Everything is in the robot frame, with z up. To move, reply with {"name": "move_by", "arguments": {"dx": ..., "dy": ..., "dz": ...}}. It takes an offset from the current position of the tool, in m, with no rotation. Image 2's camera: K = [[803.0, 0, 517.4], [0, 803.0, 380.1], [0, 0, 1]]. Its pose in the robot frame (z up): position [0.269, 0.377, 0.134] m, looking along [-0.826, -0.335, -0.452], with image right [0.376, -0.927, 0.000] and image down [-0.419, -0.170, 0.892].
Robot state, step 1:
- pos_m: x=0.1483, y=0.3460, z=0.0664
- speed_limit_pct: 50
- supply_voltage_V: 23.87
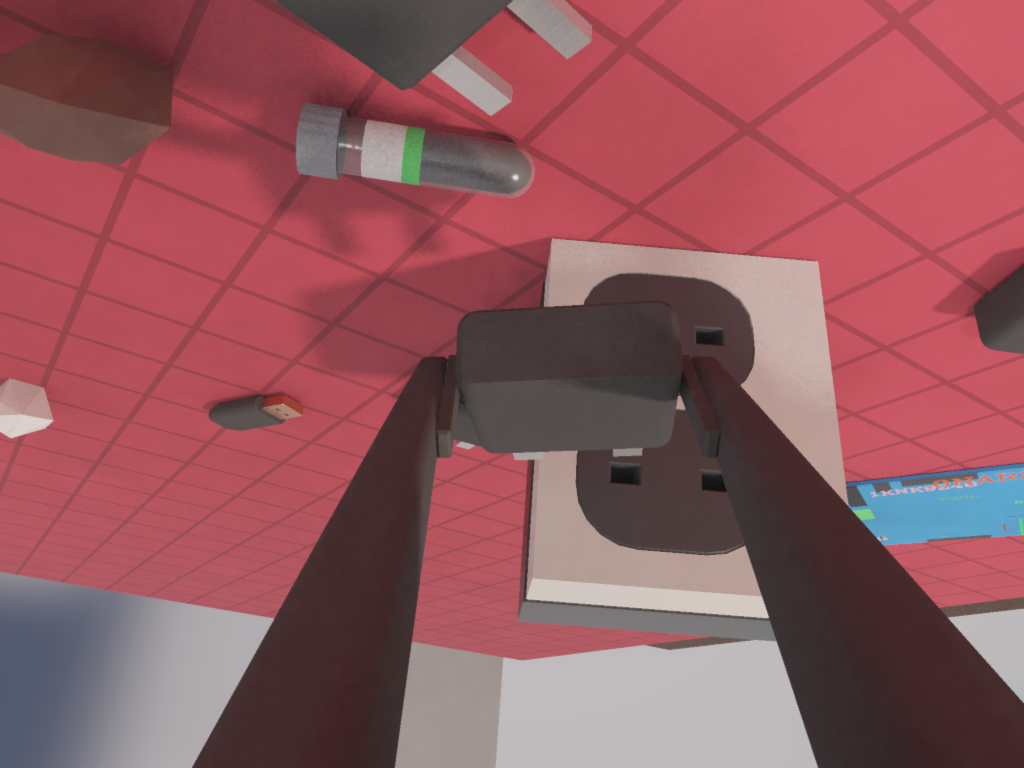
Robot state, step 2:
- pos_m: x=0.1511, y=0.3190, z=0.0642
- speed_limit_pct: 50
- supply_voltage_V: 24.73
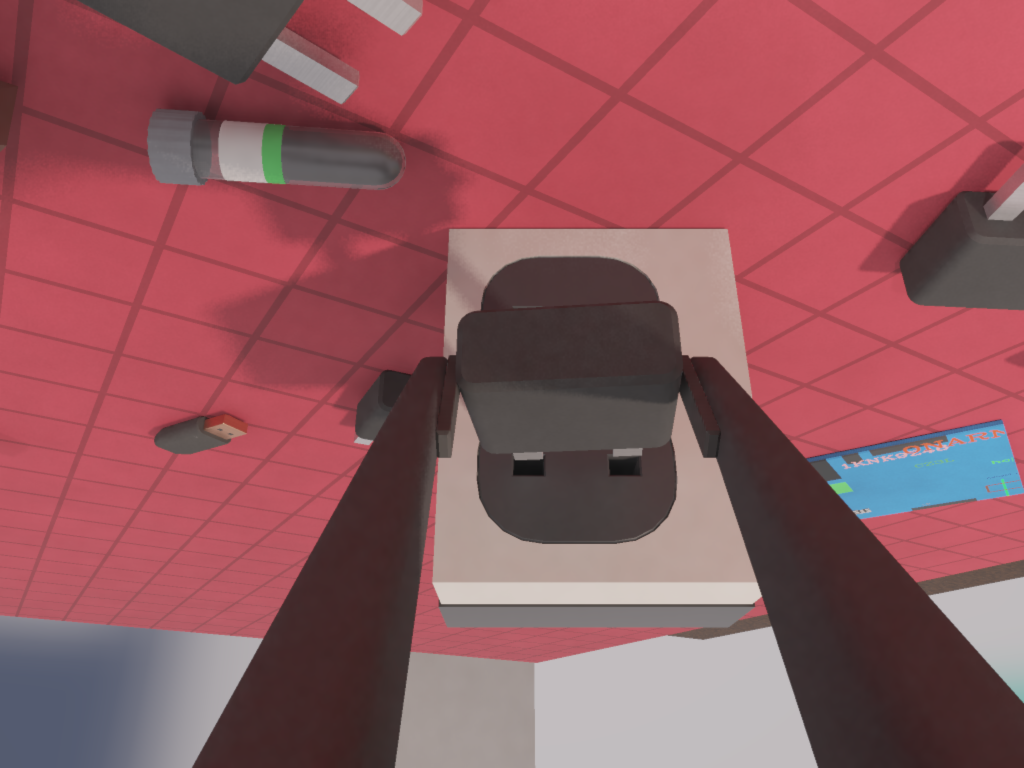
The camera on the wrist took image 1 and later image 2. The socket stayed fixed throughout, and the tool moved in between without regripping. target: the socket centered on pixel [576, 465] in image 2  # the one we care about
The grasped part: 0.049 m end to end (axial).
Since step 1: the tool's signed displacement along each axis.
x=0.0028, y=-0.0270, z=-0.0022
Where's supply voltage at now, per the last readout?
24.73 V
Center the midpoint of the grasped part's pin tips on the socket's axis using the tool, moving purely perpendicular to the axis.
{"name": "move_by", "arguments": {"dx": 0.0000, "dy": 0.0000, "dz": 0.0019}}
